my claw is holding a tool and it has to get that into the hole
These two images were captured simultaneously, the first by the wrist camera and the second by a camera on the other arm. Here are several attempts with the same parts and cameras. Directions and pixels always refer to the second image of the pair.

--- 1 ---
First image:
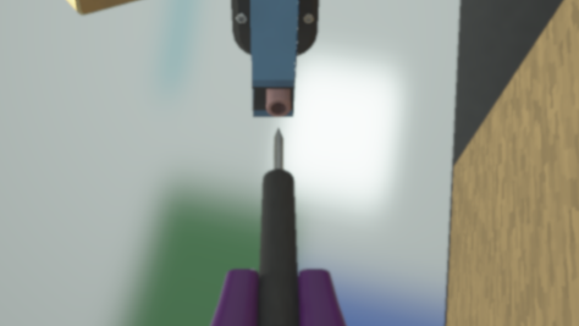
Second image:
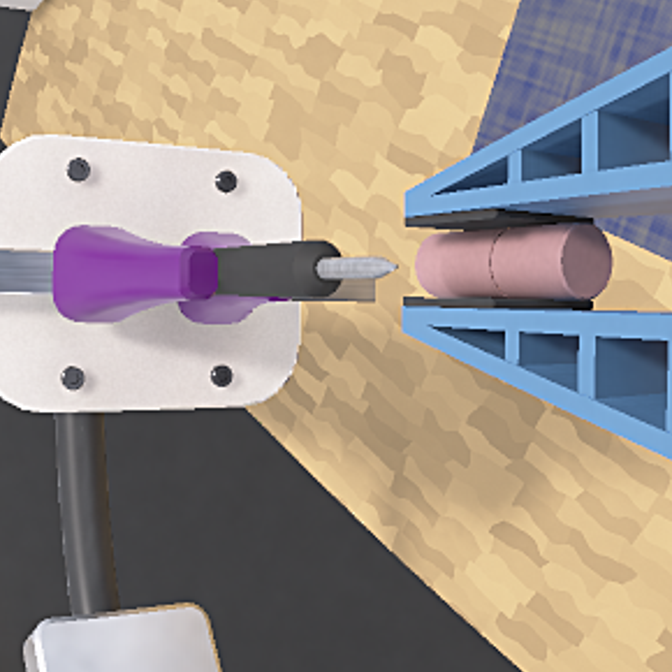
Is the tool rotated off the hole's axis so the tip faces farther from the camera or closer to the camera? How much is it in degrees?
0 degrees
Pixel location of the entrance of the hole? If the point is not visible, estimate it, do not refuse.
(439, 265)
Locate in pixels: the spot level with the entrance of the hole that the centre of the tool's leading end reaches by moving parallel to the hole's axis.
(439, 265)

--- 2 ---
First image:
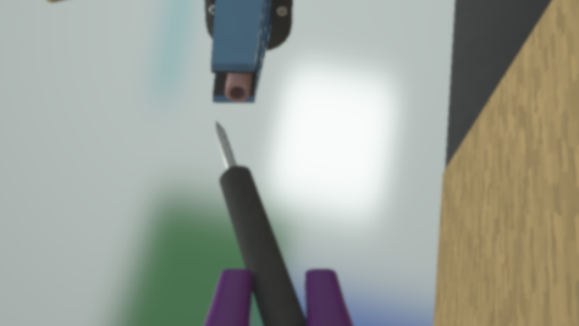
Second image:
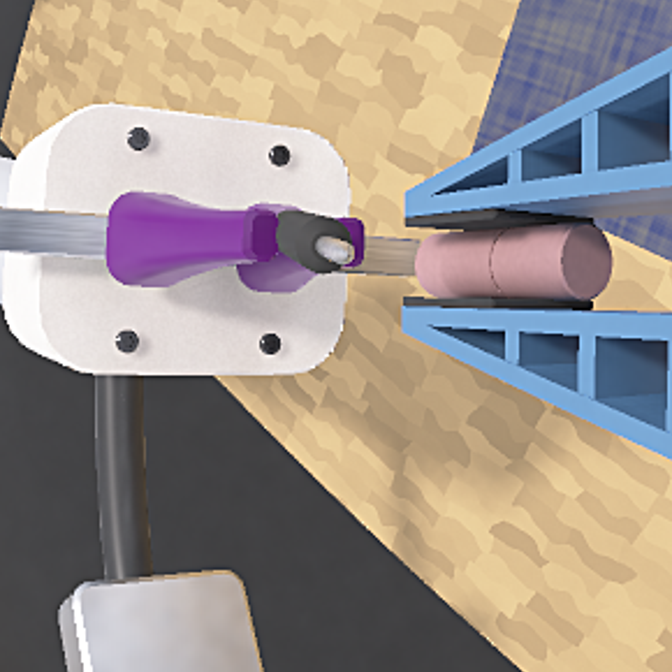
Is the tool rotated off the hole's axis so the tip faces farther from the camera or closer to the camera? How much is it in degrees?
Closer, 20 degrees
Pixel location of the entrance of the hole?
(439, 265)
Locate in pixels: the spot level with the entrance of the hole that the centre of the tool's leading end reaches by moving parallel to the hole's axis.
(403, 253)

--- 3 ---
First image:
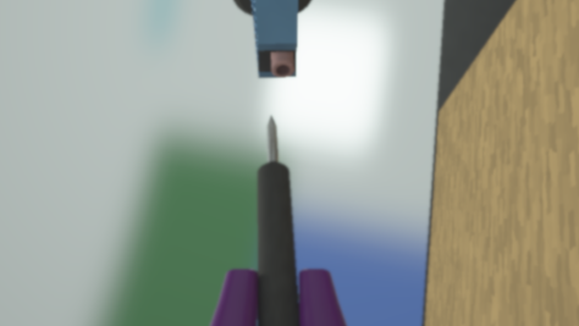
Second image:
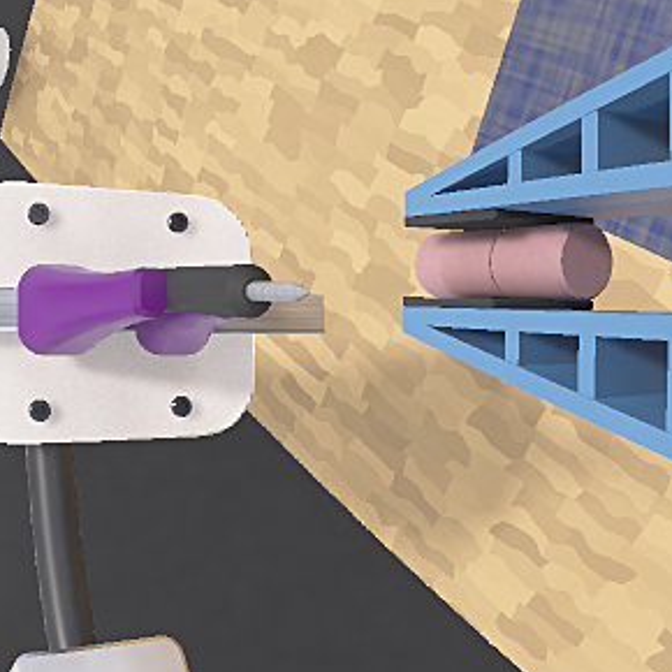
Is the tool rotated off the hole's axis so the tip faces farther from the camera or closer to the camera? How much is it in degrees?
Closer, 1 degree
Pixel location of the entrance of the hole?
(439, 265)
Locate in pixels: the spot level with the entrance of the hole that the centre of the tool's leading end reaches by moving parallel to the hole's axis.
(408, 294)

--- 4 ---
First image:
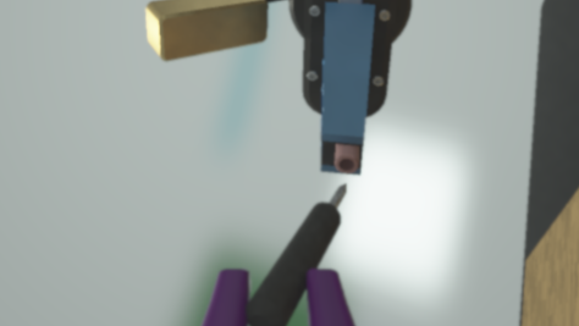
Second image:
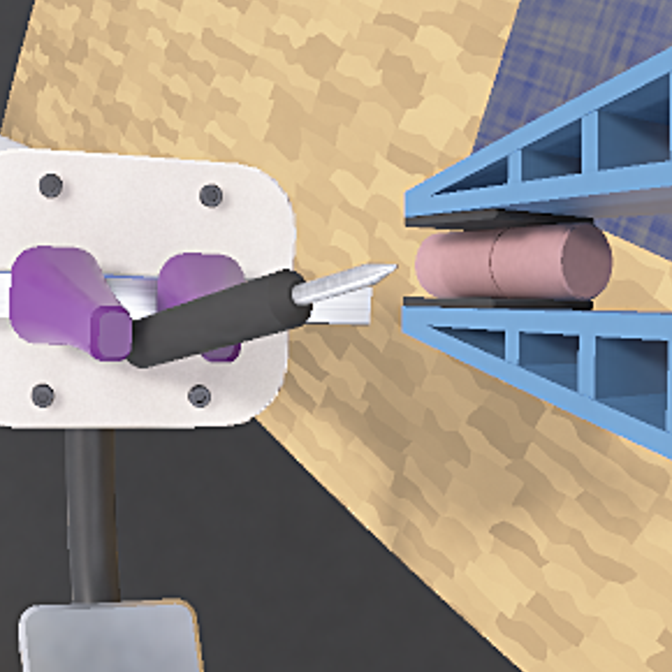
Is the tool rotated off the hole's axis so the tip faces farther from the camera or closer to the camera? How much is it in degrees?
Farther, 15 degrees
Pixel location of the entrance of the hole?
(439, 265)
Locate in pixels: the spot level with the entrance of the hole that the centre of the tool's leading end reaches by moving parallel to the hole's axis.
(439, 264)

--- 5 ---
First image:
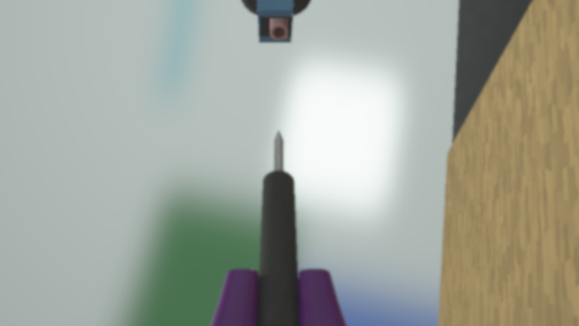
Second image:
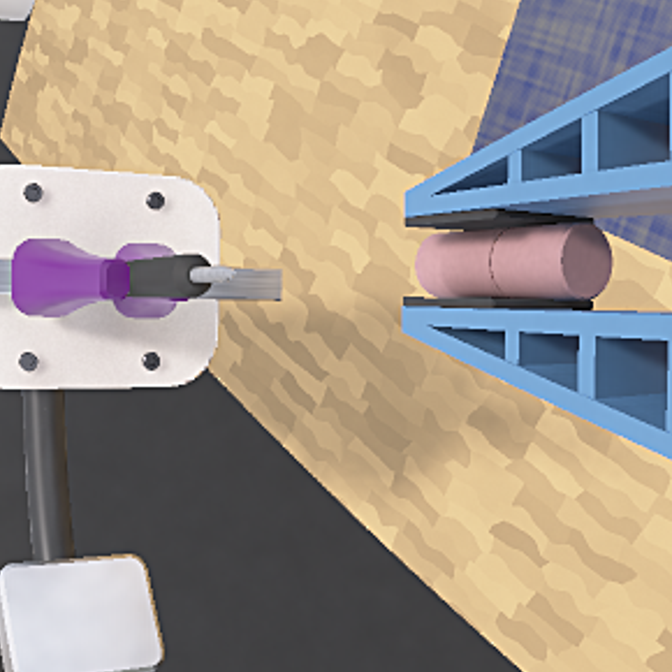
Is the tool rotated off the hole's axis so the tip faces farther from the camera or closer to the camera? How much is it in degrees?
0 degrees
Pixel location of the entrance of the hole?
(439, 265)
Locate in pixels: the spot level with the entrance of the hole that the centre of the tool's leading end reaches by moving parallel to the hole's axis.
(439, 267)
